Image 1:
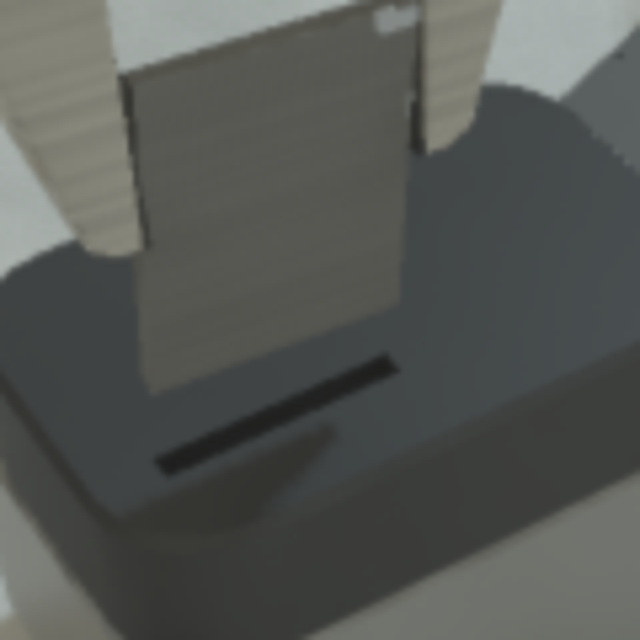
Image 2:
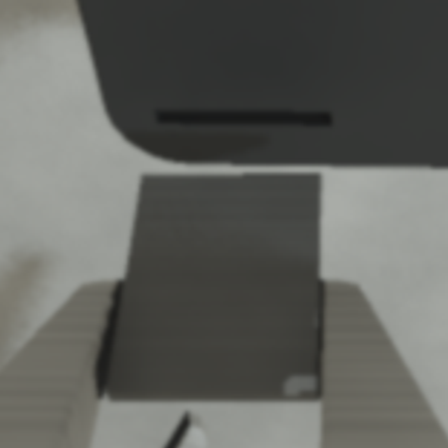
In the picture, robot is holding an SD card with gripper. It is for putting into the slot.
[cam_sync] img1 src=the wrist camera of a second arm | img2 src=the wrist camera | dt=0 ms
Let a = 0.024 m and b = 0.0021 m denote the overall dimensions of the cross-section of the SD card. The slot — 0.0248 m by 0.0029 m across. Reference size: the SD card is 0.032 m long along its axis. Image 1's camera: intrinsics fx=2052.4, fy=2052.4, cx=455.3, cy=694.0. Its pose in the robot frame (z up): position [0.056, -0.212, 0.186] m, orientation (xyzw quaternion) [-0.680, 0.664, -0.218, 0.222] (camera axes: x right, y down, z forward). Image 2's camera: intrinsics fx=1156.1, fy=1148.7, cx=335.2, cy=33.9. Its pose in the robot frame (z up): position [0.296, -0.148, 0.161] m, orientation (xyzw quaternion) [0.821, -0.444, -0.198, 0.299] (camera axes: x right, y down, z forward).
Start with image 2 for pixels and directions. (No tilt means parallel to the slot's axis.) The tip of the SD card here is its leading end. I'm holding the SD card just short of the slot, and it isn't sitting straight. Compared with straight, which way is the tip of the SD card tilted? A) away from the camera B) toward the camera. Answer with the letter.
B

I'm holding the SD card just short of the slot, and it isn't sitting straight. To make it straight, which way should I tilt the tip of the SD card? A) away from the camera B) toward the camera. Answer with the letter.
A

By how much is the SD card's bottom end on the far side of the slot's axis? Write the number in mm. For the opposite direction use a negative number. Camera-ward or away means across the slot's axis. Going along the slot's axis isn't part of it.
1.1

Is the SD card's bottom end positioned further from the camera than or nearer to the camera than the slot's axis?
further

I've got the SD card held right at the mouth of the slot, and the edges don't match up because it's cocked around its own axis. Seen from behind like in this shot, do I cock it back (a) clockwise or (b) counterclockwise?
b

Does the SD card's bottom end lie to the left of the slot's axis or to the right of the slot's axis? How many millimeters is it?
left, 0.2 mm
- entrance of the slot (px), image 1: (279, 414)
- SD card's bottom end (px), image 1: (273, 342)
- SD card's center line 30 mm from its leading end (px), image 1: (272, 56)
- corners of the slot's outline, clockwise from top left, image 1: (151, 459), (385, 353), (401, 371), (166, 478)
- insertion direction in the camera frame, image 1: [0.00, 0.59, 0.81]
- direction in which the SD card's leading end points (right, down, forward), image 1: [-0.07, 0.58, 0.81]
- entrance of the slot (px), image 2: (243, 117)
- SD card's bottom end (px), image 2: (232, 176)
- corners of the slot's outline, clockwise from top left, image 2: (154, 109), (331, 111), (332, 125), (157, 123)
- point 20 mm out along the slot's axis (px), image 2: (224, 231)
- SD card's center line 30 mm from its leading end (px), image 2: (213, 382)
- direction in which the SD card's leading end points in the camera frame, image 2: [0.01, -0.70, 0.71]
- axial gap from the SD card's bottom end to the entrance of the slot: 10.0 mm
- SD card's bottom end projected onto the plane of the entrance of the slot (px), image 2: (241, 122)
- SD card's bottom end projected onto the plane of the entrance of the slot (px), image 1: (280, 422)

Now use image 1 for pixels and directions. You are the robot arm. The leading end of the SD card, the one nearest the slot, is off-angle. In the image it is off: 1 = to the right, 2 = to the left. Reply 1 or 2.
2

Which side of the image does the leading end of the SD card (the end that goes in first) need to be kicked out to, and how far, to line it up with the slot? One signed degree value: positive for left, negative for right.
-4°
